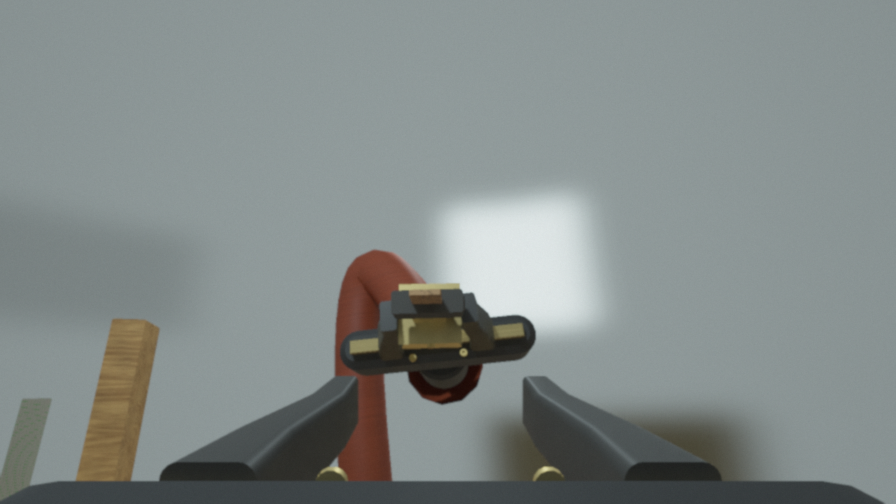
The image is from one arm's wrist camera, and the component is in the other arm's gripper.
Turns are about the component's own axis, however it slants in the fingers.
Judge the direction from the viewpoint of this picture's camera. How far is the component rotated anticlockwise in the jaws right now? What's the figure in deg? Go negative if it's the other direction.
-4
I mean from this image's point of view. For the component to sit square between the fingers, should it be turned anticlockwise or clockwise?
anticlockwise
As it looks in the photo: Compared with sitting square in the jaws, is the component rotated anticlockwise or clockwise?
clockwise
